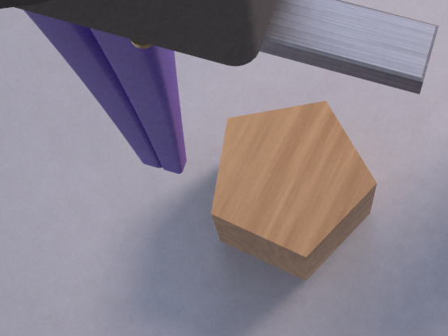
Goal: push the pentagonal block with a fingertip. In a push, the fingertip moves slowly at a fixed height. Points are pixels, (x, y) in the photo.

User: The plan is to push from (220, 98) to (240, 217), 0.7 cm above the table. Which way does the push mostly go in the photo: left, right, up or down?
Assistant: down

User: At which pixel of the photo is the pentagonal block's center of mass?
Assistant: (290, 189)

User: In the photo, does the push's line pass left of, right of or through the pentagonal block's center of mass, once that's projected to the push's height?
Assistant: Left of it

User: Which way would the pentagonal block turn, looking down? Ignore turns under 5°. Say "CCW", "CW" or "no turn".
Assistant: CCW
